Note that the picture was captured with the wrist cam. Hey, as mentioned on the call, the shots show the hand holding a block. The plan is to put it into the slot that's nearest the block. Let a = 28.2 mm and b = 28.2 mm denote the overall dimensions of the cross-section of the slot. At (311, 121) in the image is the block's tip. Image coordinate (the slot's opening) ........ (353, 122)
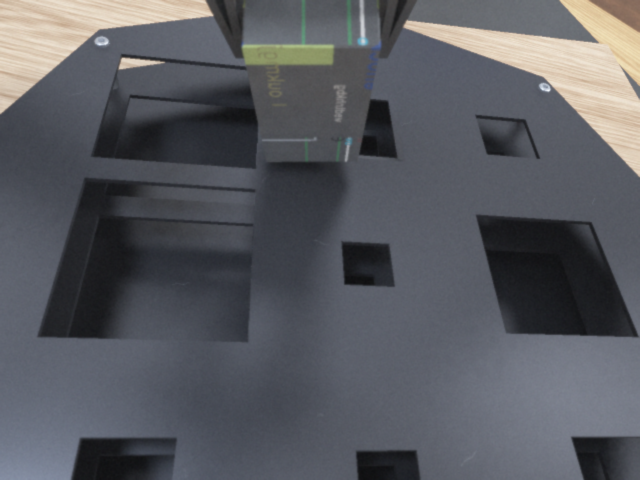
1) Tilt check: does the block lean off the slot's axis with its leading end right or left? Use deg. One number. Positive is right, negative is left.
4.0
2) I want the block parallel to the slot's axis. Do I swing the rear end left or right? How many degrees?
Right, 4.0°
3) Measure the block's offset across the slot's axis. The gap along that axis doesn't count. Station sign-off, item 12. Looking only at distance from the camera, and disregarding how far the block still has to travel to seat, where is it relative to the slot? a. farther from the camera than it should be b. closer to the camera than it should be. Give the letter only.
b
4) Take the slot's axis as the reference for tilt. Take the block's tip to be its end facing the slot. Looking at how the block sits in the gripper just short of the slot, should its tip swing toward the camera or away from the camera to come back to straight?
Its tip should swing 19.6° toward the camera.
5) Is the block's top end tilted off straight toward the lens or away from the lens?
Toward the lens, 19.6 degrees.
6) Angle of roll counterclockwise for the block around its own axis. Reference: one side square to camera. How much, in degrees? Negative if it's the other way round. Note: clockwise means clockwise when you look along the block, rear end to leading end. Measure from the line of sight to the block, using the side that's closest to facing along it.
0.0
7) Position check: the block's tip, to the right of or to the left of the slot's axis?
Left
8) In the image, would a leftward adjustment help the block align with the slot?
No
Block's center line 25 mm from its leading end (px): (311, 74)
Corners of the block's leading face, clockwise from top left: (268, 82), (354, 82), (357, 162), (266, 162)
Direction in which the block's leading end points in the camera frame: [-0.01, 0.27, 0.96]
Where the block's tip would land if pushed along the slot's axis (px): (308, 139)
